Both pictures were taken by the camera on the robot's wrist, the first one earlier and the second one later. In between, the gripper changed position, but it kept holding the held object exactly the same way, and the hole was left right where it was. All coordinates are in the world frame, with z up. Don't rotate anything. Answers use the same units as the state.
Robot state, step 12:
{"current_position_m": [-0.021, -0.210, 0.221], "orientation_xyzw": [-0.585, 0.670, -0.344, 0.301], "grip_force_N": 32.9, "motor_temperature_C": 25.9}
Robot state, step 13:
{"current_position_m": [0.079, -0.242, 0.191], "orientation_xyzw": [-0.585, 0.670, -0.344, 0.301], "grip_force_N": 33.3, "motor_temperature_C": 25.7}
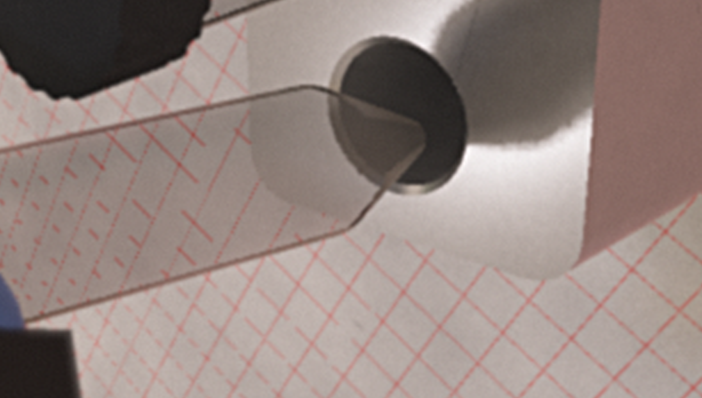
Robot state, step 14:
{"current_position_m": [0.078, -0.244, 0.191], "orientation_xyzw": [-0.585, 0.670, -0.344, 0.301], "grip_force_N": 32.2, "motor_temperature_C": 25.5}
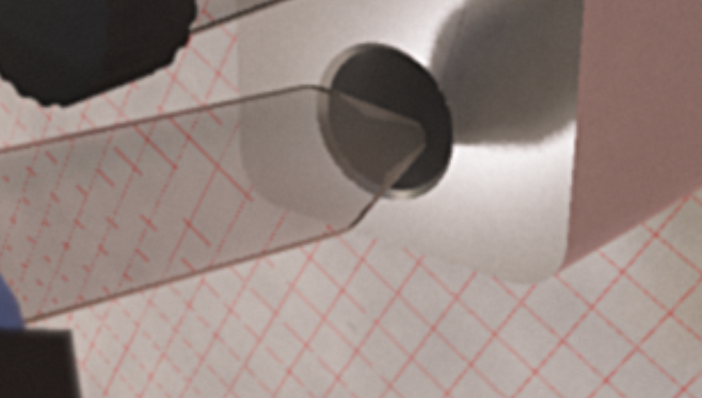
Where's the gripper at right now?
[0.078, -0.244, 0.191]
